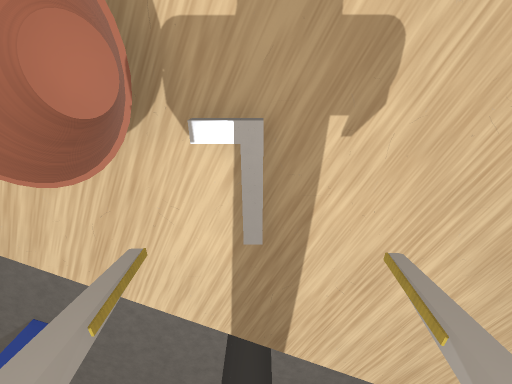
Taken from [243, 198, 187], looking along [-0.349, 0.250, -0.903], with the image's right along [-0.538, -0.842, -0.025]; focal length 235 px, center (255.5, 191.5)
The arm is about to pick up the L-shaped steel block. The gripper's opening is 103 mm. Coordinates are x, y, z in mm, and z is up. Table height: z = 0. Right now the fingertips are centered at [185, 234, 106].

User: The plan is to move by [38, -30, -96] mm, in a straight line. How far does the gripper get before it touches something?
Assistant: All the way

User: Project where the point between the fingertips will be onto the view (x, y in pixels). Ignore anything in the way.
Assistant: [271, 111]
